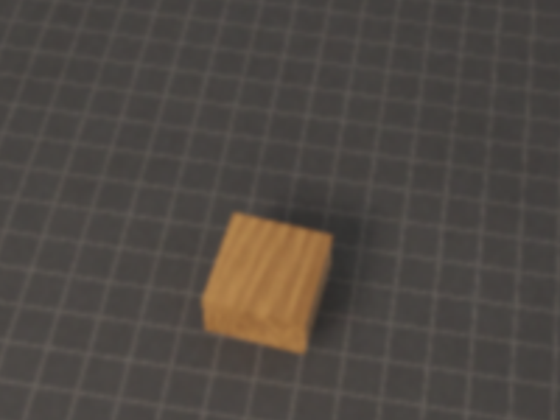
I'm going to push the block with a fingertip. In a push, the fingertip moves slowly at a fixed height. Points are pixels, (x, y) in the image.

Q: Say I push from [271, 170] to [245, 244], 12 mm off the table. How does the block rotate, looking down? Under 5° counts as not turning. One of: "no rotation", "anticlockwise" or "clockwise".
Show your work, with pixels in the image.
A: In the image, it goes mostly down.
The center of mass is at [268, 282]. Projected to the push's height, it's at [268, 275].
The push's line passes left of the center of mass.
Pushing down, left of the center of mass, turns it counterclockwise.
Answer: anticlockwise
